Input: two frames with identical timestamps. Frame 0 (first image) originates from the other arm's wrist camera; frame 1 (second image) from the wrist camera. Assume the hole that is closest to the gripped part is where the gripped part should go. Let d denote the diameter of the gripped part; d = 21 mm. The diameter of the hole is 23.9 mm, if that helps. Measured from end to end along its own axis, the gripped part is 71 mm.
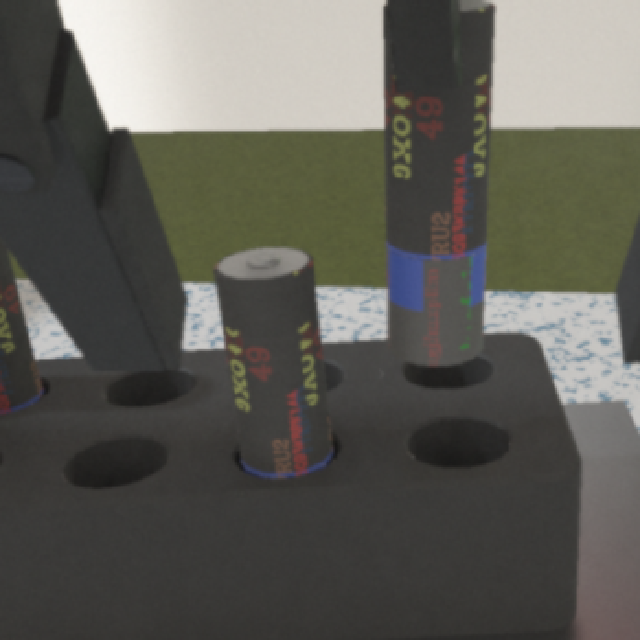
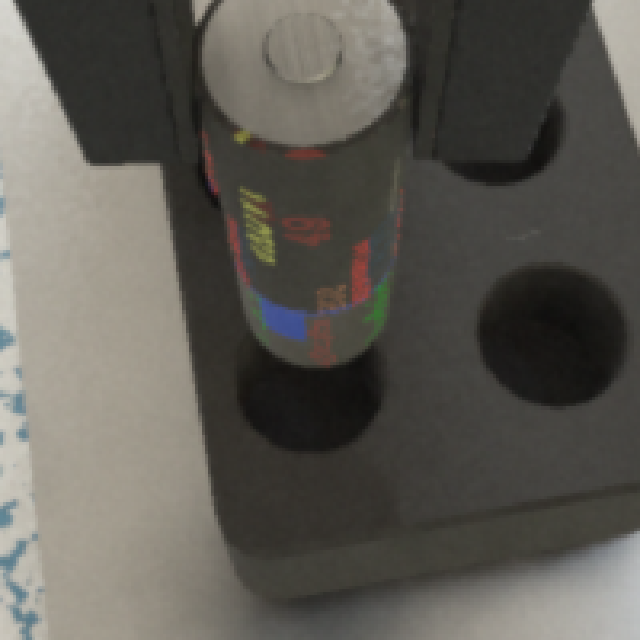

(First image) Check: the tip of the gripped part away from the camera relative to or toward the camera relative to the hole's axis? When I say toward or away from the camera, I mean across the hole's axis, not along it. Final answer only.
Away
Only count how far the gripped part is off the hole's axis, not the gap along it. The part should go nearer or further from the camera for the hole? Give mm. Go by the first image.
Nearer, 2 mm.
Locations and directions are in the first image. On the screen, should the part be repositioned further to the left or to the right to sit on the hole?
It should be repositioned further to the right.
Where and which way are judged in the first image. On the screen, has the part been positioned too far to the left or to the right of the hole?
It has been positioned too far to the left.
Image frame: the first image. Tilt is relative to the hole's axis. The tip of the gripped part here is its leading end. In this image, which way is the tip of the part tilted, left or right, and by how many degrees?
Left, 3 degrees
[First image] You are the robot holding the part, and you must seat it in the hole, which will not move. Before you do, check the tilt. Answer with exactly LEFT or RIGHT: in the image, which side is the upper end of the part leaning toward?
RIGHT
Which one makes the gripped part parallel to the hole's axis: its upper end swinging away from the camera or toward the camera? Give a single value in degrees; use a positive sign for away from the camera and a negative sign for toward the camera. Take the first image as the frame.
1
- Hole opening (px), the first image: (458, 440)
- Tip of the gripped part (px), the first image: (435, 346)
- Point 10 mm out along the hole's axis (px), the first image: (457, 401)
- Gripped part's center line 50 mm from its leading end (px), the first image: (437, 114)
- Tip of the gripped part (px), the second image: (317, 297)
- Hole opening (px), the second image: (310, 378)
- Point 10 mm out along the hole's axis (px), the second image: (309, 357)
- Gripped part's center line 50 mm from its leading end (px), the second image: (308, 146)
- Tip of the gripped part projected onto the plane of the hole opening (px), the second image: (317, 349)
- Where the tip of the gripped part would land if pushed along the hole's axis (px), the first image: (438, 437)
